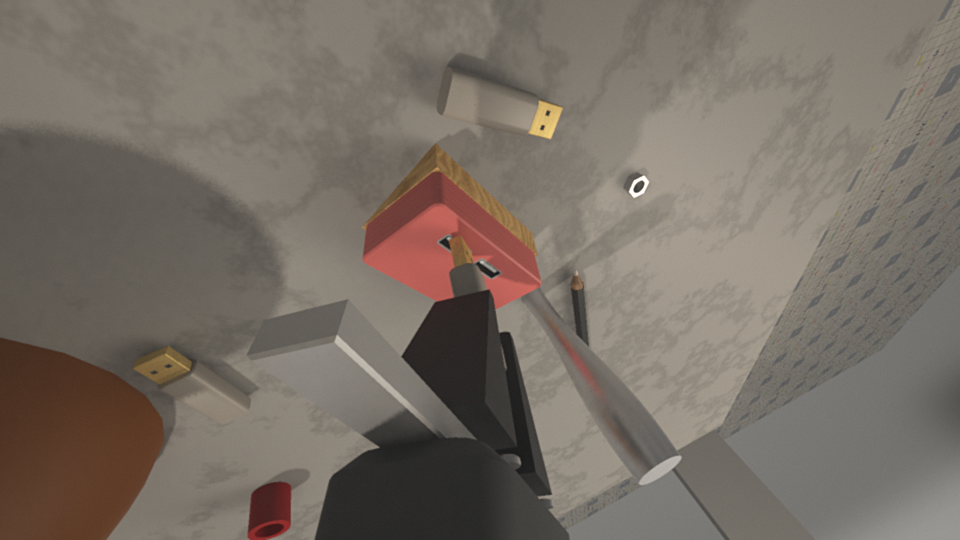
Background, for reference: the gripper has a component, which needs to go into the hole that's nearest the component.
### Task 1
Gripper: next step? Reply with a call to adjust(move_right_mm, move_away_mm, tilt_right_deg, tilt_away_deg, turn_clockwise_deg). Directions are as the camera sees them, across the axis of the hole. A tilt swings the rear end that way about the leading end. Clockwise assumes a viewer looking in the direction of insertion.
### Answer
adjust(-1.8, 1.9, -6, -8, -21)
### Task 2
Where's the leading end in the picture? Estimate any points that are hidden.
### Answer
(460, 245)
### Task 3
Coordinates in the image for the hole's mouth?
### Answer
(455, 247)
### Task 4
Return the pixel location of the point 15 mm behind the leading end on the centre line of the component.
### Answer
(468, 281)
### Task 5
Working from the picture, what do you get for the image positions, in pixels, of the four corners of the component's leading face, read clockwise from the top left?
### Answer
(448, 239), (460, 234), (471, 251), (460, 255)
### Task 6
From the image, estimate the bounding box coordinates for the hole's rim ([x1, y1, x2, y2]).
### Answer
[438, 235, 471, 258]
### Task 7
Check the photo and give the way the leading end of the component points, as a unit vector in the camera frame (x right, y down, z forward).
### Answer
[-0.22, -0.85, 0.49]
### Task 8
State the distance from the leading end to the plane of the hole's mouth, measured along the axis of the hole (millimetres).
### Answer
1 mm
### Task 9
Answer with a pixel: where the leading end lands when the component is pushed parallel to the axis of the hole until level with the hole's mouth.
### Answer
(460, 242)
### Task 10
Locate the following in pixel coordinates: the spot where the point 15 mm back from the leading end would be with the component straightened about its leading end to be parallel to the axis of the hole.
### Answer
(463, 279)
